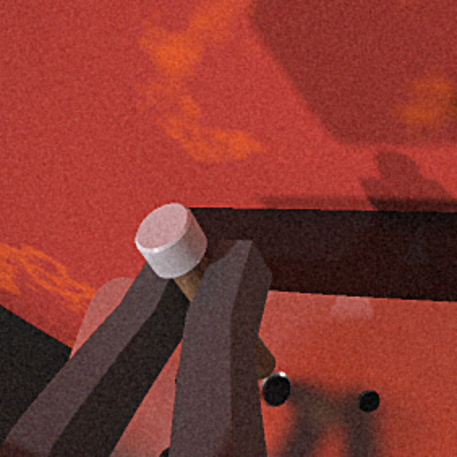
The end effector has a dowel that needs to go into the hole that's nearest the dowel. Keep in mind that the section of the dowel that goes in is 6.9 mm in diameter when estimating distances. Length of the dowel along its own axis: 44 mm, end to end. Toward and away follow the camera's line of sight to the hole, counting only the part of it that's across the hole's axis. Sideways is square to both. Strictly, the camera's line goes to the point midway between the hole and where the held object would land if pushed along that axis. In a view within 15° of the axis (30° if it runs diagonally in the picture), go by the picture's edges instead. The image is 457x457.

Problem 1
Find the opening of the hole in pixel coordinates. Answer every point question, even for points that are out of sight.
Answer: (275, 389)

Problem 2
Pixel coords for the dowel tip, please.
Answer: (262, 367)

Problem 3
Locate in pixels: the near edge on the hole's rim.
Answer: (286, 398)

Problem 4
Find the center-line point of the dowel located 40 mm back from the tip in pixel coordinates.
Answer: (172, 241)

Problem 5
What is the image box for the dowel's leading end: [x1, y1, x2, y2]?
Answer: [251, 356, 274, 378]

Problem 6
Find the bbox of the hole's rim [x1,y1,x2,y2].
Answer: [261, 374, 289, 404]

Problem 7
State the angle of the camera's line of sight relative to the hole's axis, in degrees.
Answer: 32.2 deg

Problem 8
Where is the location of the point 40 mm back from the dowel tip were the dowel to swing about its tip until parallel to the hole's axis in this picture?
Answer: (157, 270)

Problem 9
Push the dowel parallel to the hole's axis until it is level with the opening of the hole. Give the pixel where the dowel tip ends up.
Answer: (277, 379)

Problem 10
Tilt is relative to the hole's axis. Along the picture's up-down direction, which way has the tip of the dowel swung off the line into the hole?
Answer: Downward

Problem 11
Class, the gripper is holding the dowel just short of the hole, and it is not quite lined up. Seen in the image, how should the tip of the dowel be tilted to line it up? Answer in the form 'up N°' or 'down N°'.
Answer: up 7.3°
